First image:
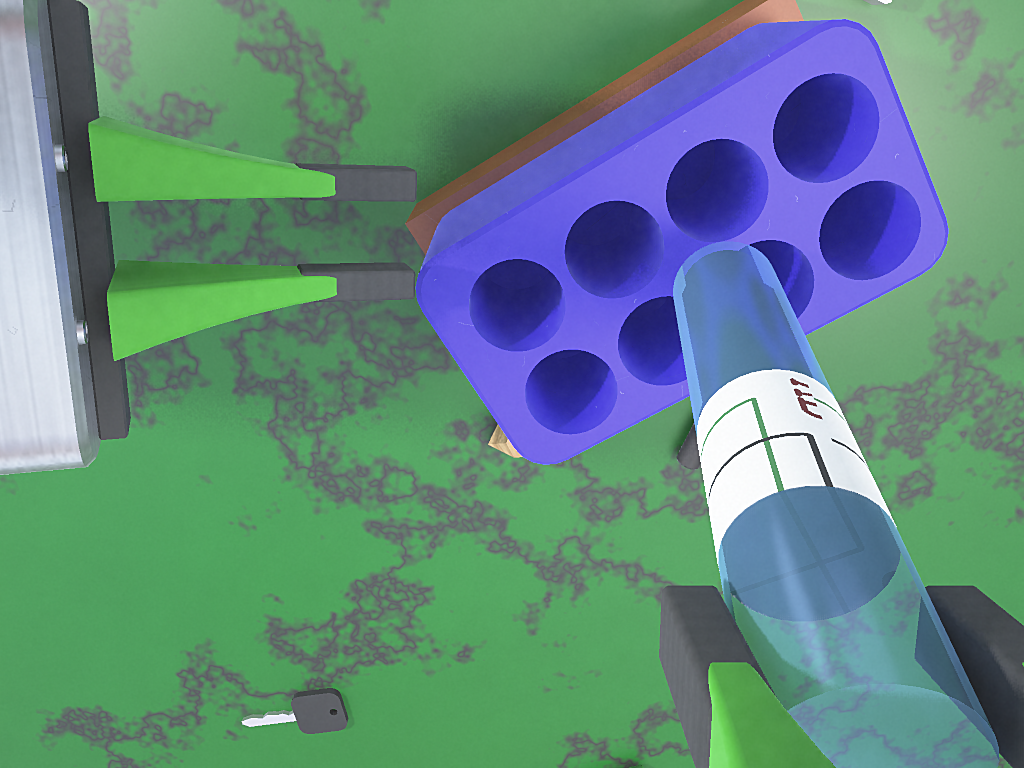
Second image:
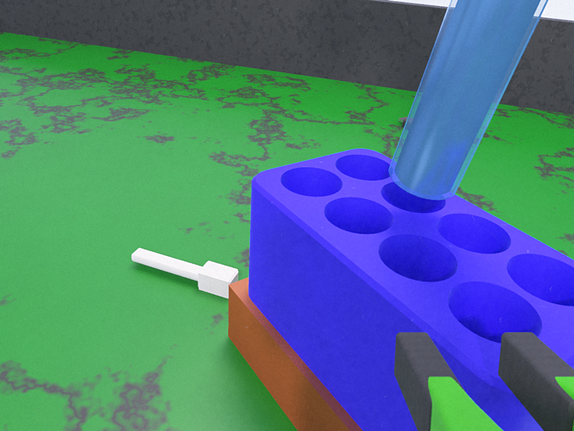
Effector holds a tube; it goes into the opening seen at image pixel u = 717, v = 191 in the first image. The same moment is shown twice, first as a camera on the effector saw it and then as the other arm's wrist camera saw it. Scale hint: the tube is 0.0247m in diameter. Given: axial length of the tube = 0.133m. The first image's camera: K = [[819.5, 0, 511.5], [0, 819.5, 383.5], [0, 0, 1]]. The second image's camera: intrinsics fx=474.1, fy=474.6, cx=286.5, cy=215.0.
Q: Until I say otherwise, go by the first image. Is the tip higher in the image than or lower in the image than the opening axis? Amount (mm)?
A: lower, 20.9 mm
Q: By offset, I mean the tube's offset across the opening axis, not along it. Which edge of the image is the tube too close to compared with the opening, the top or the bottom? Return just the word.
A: bottom
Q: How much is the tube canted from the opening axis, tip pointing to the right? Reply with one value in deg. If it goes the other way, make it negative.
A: 6
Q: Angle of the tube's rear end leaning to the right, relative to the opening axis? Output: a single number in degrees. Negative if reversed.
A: -6
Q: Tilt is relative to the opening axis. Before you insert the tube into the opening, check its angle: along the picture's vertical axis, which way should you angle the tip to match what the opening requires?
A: Down
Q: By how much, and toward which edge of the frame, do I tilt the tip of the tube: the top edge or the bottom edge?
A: 6° toward the bottom edge
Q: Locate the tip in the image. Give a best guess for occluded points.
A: [723, 288]
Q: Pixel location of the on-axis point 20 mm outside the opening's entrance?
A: [737, 207]
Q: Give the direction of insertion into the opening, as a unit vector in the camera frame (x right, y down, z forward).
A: [0.00, -0.39, 0.92]
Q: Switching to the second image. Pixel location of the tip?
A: [421, 181]
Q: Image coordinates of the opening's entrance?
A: [358, 214]
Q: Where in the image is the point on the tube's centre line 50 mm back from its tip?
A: [479, 43]
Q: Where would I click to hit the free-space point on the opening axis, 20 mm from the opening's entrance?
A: [366, 166]
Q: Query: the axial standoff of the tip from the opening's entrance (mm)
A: 14.5 mm
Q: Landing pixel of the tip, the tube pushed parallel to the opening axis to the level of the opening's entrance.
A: [412, 215]
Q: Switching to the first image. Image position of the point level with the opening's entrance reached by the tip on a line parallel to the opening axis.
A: [710, 272]
